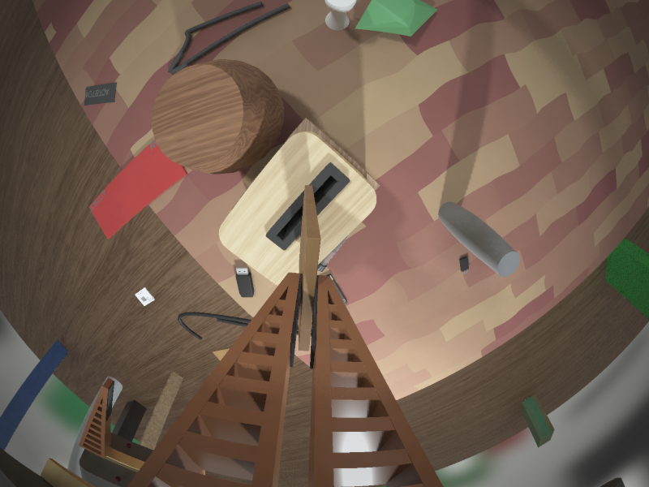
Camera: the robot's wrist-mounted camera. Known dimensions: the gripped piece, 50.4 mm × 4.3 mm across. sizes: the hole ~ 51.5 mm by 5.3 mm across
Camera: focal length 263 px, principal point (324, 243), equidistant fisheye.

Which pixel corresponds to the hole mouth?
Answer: (305, 209)
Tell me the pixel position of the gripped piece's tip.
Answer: (305, 225)
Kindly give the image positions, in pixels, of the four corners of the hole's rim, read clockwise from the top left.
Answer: (330, 175), (337, 181), (283, 240), (276, 235)
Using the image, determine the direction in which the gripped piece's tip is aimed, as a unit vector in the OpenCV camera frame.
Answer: [-0.08, -0.42, 0.90]
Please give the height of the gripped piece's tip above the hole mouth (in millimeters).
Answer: 2
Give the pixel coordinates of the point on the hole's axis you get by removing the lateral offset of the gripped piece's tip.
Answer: (305, 210)
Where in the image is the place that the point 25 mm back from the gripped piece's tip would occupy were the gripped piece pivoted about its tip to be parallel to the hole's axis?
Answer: (302, 242)
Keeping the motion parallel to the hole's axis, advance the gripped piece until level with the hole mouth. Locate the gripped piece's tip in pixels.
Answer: (305, 223)
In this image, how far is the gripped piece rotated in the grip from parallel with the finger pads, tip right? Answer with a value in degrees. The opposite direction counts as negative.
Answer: -4
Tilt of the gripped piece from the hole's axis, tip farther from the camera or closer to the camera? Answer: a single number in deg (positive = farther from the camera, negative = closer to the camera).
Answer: 1
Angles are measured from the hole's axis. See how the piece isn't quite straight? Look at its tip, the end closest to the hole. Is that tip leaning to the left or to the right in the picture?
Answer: Left
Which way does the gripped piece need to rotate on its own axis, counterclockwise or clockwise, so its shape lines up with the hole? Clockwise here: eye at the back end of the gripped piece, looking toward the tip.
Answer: Clockwise
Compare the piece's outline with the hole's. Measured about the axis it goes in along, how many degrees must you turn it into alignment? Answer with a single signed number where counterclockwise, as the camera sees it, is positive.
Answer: -36 degrees
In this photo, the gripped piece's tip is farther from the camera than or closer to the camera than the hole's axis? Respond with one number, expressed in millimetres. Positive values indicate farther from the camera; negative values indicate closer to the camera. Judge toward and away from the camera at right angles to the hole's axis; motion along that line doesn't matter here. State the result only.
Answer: 9
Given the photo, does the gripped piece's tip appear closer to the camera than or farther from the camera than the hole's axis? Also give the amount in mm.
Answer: 9 mm farther
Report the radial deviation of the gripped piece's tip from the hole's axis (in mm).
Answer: 10
